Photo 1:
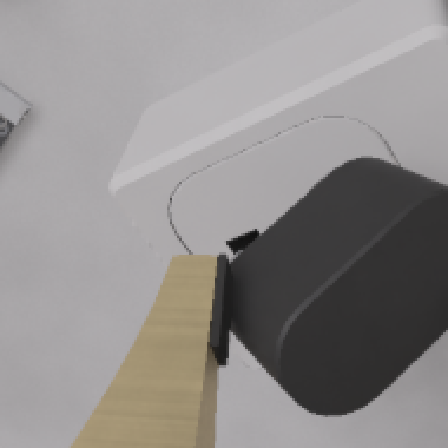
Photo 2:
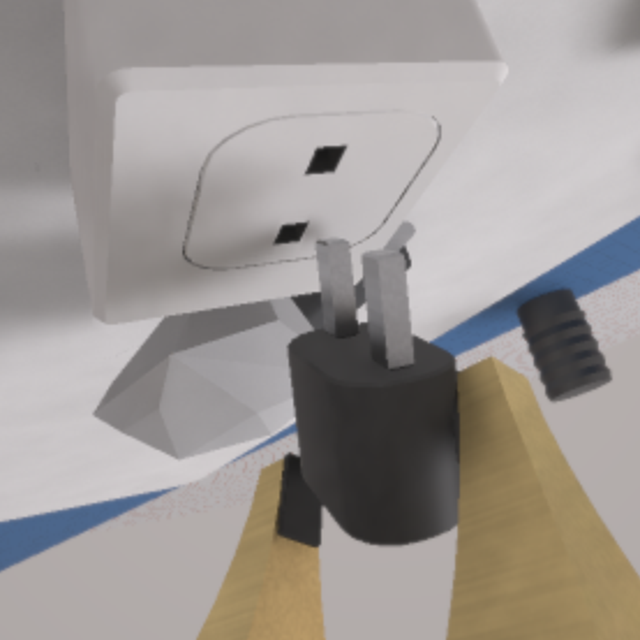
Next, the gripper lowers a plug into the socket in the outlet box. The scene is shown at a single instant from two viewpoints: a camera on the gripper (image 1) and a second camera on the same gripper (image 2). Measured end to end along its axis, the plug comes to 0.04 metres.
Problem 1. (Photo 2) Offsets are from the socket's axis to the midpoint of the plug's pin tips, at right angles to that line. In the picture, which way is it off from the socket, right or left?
right
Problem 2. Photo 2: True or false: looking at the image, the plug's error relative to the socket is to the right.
True
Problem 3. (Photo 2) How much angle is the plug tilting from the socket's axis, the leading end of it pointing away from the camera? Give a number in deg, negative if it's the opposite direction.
-30
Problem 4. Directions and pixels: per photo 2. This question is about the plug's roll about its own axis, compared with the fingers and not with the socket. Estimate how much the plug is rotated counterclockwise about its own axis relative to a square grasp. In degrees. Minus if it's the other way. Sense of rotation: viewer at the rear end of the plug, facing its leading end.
+36
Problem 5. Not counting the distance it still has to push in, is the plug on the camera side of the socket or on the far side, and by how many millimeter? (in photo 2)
On the far side, 2.5 mm.
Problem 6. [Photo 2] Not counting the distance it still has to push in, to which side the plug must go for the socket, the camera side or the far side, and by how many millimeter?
To the camera side, 2.5 mm.
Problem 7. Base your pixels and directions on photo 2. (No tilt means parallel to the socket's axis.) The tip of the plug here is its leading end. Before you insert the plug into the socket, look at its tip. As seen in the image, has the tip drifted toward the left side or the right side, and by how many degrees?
The right side, 11 degrees
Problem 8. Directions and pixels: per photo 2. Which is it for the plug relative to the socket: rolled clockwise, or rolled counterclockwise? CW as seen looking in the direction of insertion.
counterclockwise
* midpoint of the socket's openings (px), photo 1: (297, 223)
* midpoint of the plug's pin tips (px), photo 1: (280, 227)
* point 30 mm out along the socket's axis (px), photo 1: (286, 330)
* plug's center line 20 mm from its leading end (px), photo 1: (330, 262)
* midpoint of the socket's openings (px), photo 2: (306, 199)
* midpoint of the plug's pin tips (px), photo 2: (354, 245)
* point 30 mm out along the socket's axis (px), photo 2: (362, 383)
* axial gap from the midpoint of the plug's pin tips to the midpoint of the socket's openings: 8.7 mm
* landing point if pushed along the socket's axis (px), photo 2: (339, 197)
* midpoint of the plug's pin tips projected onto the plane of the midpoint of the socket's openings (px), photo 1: (284, 200)
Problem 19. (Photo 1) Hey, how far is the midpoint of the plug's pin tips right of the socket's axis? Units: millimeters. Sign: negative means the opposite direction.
-3.0
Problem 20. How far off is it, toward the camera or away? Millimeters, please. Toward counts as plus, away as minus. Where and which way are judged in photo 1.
+4.6 mm
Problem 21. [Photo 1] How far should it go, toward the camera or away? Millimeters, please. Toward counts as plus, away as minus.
-4.6 mm
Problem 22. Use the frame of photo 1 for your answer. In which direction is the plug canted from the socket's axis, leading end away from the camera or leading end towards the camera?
away
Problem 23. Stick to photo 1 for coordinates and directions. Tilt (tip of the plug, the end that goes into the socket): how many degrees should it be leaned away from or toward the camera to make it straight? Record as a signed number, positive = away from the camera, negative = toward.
-21°
